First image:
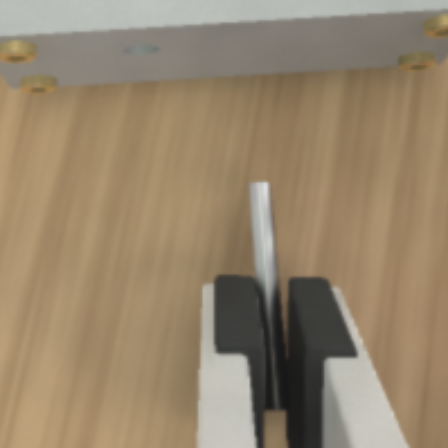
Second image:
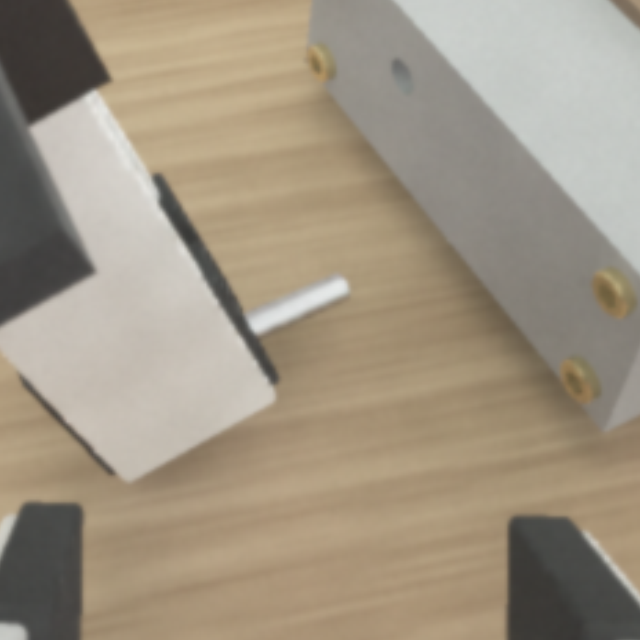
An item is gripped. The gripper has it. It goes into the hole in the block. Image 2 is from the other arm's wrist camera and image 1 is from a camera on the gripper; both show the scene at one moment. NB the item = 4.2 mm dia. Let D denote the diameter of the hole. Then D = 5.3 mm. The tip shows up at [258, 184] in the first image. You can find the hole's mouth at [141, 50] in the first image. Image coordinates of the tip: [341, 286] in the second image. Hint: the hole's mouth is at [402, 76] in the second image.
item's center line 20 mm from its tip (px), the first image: [269, 313]
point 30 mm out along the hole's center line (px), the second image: [213, 151]
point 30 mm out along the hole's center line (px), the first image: [149, 251]
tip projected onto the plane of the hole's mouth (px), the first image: [249, 70]
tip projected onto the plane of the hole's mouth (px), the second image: [457, 235]
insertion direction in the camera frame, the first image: [-0.05, -0.94, 0.34]
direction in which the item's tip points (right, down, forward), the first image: [-0.05, -0.94, 0.34]
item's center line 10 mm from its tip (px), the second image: [278, 314]

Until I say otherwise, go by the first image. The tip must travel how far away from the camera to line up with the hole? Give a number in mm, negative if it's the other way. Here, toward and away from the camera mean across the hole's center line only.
-16.5

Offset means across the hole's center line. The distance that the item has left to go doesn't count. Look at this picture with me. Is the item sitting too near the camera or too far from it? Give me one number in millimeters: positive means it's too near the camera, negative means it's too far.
-16.5 mm

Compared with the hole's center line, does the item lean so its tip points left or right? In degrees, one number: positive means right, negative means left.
0

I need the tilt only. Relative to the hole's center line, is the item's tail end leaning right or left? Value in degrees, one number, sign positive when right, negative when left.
0
